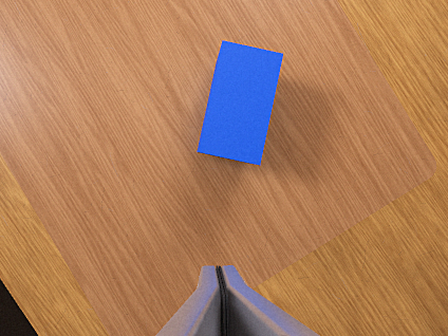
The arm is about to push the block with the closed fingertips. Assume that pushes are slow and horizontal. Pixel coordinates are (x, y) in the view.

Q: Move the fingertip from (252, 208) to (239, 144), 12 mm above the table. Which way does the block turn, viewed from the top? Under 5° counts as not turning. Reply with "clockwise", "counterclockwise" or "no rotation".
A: no rotation
